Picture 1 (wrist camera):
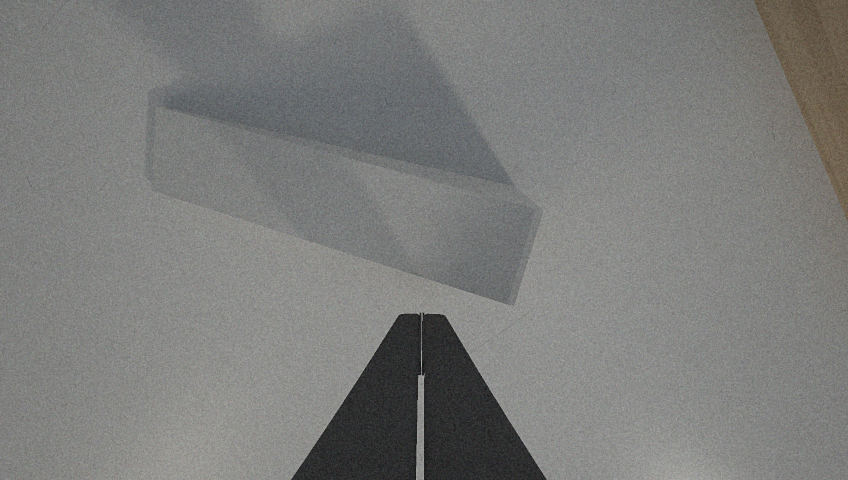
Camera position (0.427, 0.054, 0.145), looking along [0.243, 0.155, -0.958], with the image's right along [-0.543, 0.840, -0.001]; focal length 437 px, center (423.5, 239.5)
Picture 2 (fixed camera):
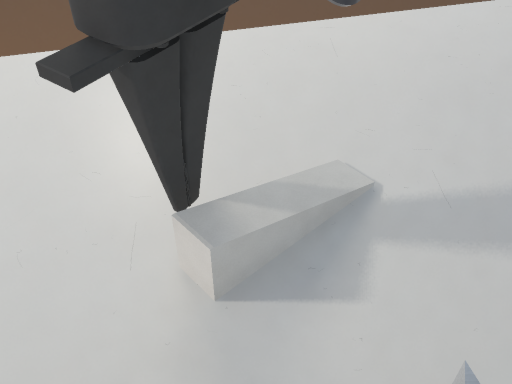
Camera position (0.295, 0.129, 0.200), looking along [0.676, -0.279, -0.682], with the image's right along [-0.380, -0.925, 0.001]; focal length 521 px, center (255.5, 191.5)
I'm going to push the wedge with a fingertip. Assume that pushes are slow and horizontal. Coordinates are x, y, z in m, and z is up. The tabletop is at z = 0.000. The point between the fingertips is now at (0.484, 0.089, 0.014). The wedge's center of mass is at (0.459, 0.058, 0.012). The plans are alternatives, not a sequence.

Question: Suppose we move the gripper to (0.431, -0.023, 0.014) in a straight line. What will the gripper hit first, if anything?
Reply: The wedge

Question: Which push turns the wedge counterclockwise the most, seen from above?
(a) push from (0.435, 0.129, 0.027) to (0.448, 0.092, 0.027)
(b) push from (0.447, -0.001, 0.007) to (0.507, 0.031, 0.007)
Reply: (b)

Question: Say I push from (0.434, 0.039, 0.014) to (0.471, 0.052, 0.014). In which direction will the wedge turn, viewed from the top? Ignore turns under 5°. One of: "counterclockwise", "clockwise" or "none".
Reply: counterclockwise

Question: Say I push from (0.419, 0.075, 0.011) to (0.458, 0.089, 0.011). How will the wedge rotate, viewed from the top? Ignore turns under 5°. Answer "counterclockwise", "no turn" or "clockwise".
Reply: clockwise

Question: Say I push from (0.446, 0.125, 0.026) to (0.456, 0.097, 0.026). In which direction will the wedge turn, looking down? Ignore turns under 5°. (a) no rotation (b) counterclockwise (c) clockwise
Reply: a

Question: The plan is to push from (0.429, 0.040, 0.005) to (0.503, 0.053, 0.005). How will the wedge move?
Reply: It slides, and turns counterclockwise by about 50° (seen from above).

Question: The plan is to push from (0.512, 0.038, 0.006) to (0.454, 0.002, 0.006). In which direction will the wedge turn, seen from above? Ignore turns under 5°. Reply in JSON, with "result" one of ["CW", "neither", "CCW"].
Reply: {"result": "CW"}
